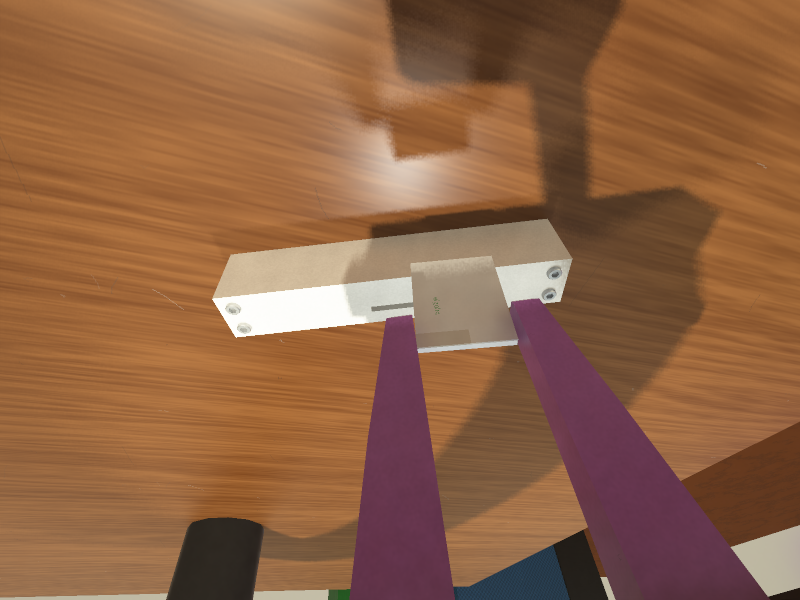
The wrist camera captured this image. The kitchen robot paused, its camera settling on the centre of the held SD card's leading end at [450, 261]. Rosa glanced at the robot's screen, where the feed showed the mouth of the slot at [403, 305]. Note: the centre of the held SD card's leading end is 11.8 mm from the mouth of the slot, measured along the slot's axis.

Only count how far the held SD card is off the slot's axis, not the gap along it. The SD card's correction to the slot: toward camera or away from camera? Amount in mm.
Away from camera, 27.3 mm.
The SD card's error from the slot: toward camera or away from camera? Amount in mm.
Toward camera, 27.3 mm.
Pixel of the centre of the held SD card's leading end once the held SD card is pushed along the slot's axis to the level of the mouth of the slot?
[444, 238]
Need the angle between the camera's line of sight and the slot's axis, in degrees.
46
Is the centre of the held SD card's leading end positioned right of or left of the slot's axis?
Right
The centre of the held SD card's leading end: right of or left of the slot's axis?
Right
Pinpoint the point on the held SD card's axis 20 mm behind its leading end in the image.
[460, 310]
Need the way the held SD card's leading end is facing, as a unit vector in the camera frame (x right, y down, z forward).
[-0.03, -0.69, 0.72]
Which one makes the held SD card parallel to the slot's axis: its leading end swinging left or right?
Left
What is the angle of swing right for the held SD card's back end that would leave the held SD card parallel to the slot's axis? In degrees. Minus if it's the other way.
2
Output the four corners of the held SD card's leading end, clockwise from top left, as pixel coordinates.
[410, 262], [491, 255], [490, 260], [410, 268]
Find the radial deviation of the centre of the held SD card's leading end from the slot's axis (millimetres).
32.5
